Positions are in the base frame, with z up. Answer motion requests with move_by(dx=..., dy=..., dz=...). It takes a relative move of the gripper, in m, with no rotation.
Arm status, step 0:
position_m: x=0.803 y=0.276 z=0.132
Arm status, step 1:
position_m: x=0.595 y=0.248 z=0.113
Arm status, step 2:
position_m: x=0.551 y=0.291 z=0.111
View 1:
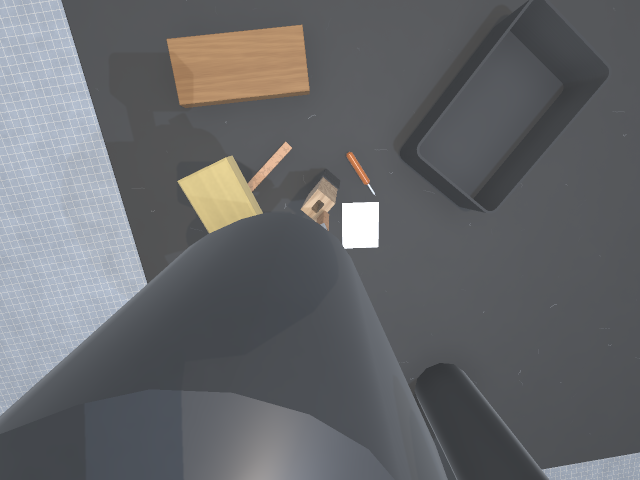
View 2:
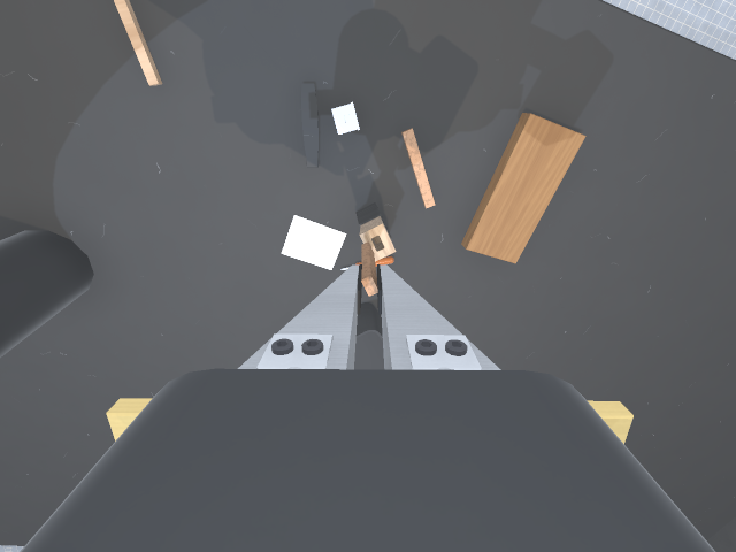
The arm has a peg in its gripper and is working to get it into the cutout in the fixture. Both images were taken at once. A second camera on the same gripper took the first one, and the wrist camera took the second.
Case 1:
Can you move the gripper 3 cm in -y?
move_by(dx=0.000, dy=-0.030, dz=0.000)
